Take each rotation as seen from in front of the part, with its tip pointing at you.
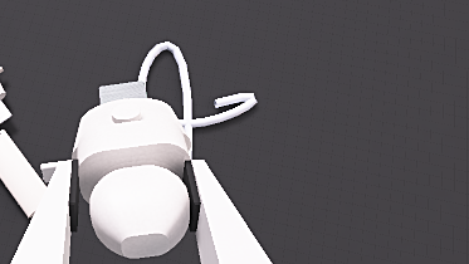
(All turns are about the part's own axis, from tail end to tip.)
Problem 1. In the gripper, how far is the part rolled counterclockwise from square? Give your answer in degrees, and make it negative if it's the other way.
-7.4
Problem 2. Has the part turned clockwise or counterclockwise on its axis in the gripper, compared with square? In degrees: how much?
clockwise, 7.4°
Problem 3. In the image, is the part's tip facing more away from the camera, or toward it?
away
